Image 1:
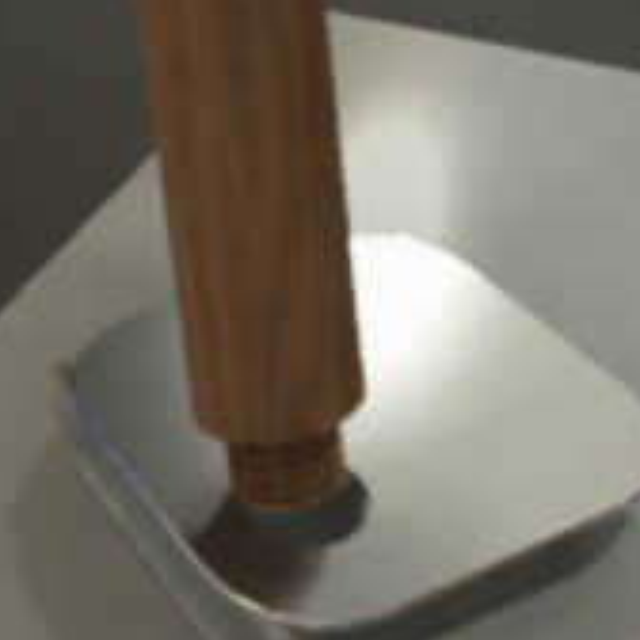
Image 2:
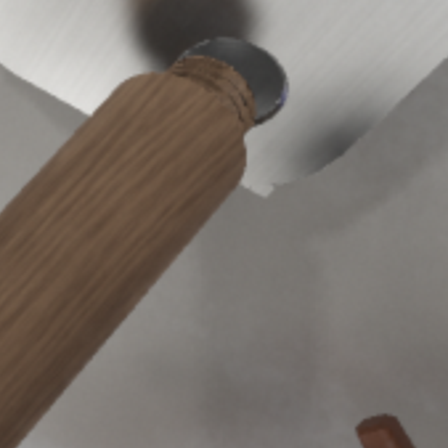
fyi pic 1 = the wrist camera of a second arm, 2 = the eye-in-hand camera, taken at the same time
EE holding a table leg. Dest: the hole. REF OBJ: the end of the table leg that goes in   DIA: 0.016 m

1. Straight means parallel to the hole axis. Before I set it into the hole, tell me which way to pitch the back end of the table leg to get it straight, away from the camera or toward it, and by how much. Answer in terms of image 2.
Away from the camera by 3.5°
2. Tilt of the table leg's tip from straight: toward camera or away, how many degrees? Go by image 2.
Away, 3.5°
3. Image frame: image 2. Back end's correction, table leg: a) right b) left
a
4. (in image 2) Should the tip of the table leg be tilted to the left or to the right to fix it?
The tip should be tilted to the left.
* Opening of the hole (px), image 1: x=305, y=498
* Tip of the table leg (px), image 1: x=287, y=482
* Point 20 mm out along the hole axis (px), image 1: x=332, y=391
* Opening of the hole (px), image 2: x=228, y=85
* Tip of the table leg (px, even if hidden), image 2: x=208, y=97
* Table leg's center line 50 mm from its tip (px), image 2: x=43, y=284
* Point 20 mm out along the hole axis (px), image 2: x=217, y=165
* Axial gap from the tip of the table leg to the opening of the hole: 3 mm
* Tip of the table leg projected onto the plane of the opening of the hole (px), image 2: x=210, y=88
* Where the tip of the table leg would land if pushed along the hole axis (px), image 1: x=284, y=494
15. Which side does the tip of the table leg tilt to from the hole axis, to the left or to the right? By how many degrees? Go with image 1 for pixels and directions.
Right, 15.9°
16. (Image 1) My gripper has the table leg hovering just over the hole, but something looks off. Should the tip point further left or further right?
Further left.
